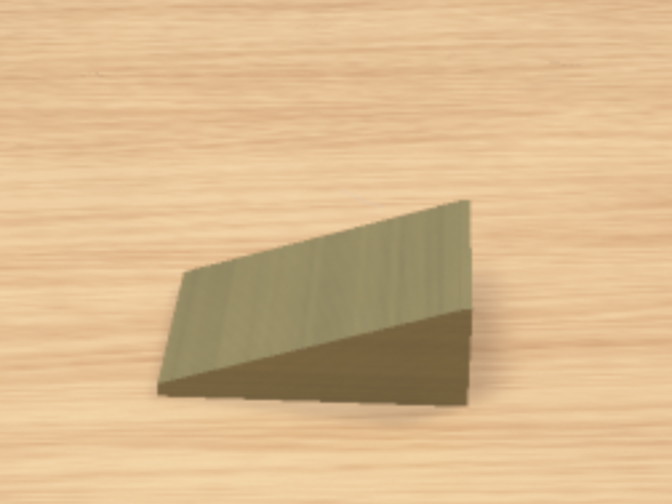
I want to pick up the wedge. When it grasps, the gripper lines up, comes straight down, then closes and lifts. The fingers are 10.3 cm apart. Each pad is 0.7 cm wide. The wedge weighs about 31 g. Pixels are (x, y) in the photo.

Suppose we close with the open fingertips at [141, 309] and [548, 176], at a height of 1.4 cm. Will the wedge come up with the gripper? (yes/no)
no
